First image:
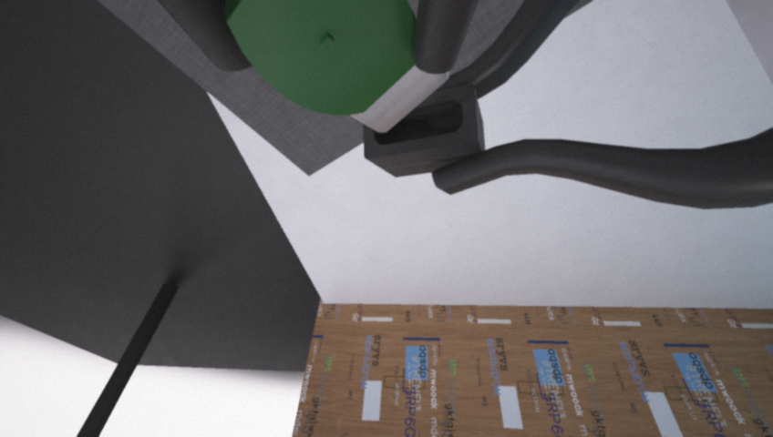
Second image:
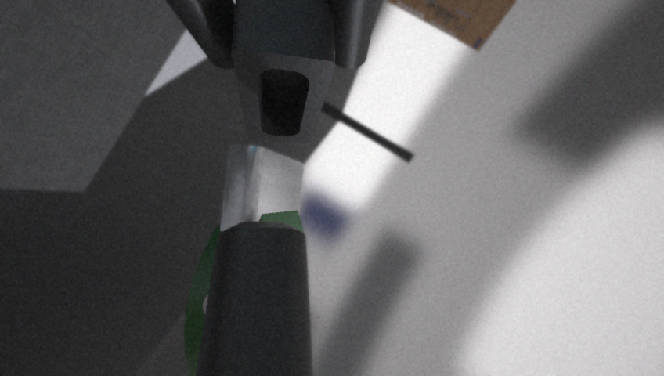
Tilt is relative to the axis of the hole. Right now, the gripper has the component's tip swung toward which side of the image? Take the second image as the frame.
Right
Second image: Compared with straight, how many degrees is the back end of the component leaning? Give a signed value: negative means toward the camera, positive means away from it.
+13.8°
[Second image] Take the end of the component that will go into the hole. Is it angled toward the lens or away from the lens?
Toward the lens
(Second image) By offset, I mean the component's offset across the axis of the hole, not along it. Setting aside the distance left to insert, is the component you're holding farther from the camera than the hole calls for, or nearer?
Nearer
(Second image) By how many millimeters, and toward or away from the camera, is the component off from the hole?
2 mm toward the camera.
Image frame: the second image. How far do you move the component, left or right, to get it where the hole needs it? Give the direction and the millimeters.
1 mm right
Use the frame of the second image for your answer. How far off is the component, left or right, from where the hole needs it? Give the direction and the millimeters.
1 mm left
